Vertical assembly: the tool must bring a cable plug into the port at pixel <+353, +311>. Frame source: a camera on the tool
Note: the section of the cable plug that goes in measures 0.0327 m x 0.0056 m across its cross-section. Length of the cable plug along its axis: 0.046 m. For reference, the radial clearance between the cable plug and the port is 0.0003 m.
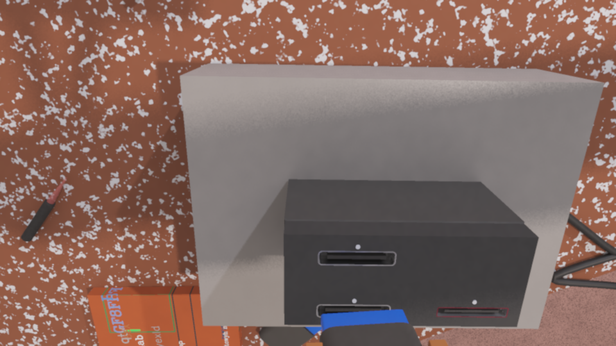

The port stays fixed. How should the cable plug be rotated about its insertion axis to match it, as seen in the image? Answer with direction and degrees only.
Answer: clockwise 2 degrees

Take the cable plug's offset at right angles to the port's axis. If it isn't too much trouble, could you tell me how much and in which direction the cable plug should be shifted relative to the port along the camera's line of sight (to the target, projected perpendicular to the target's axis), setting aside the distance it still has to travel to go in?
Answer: 16.3 mm away from the camera

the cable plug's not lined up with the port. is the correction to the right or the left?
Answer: to the left

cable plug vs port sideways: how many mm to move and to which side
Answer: 3.1 mm, left

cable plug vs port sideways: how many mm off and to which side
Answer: 3.1 mm, right

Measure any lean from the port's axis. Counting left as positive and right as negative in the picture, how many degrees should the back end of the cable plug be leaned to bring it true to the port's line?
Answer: 4°

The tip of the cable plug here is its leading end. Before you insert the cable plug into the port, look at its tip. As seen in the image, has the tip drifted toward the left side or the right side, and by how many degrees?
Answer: The left side, 4 degrees

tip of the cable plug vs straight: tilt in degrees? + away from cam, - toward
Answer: +2°

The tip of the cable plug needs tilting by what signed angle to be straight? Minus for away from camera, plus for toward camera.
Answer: +2°

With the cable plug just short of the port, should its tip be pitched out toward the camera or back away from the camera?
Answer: Out toward the camera
